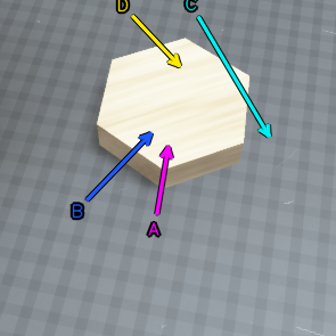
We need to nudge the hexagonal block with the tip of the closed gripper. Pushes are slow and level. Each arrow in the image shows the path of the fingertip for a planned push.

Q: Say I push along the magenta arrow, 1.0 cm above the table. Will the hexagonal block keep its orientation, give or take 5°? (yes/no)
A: yes
